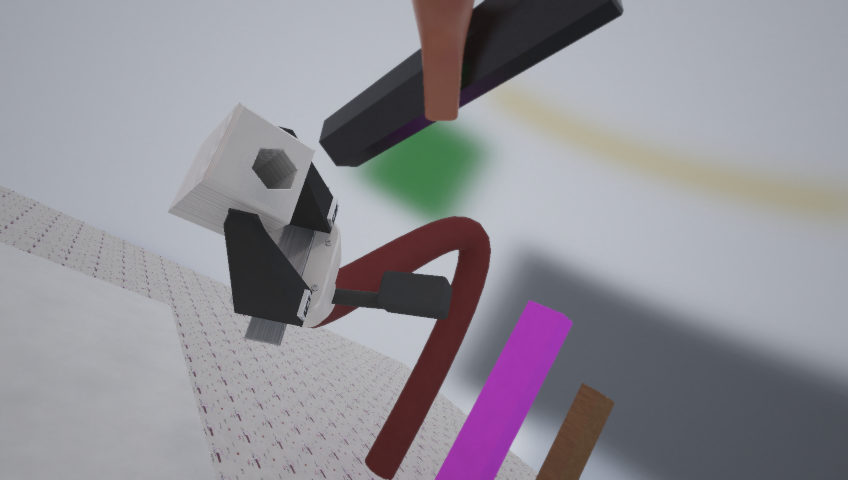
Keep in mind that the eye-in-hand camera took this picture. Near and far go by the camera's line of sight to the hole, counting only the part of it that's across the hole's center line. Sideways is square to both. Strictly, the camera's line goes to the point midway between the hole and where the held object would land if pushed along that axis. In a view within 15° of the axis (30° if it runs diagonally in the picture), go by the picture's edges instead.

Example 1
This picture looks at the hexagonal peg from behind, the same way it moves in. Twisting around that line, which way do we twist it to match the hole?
Clockwise.
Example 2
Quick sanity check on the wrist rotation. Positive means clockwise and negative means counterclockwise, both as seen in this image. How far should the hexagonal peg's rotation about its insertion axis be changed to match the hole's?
2°
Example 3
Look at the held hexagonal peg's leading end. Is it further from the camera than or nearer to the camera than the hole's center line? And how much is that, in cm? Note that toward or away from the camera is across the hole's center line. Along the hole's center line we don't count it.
further, 0.34 cm
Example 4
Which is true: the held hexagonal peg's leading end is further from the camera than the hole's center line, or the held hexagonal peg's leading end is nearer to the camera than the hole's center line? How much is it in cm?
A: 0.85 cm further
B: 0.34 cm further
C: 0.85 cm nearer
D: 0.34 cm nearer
B
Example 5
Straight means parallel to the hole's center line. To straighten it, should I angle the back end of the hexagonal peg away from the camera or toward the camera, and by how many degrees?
Toward the camera, 6 degrees
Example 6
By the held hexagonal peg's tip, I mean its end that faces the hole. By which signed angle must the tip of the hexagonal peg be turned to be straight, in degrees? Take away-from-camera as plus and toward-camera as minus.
+6°
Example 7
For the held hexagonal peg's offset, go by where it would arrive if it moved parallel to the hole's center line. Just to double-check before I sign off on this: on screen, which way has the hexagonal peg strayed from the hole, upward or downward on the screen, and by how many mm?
Downward, 5.8 mm
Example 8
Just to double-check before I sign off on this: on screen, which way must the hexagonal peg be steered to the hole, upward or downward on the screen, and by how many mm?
Upward, 5.8 mm
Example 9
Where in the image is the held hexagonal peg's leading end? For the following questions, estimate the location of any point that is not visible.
[340, 144]
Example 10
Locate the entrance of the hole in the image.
[276, 168]
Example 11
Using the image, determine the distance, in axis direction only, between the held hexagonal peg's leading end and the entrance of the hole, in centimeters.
3.92 cm
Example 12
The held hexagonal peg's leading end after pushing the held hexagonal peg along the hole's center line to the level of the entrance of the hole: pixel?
[290, 176]
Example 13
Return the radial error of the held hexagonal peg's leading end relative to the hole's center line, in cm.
0.67 cm
